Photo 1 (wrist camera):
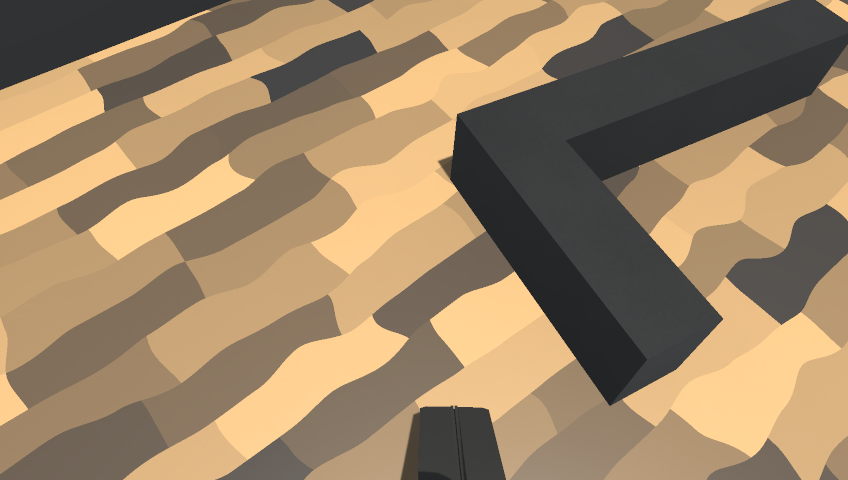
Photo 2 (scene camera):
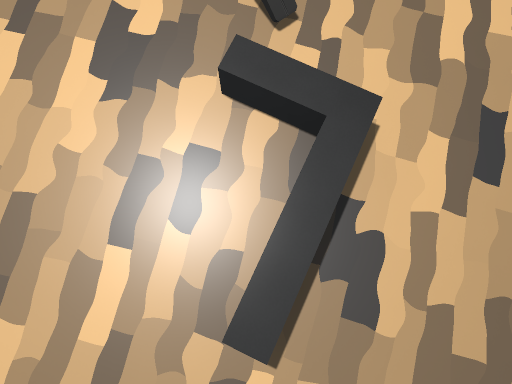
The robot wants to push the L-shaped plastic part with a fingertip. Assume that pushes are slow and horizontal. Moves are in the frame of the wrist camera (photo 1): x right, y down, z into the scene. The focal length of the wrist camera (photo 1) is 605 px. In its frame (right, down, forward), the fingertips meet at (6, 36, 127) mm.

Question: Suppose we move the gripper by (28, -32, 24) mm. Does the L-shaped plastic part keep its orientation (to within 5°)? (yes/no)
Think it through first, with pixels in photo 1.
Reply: The push goes from (453, 414) to (561, 258).
In photo 1, it goes mostly up.
The center of mass is at (639, 145). Projected to the push's height, it's at (631, 163).
The push's line passes through the center of mass.
Pushing up, through the center of mass, slides it with almost no turn.
Answer: yes
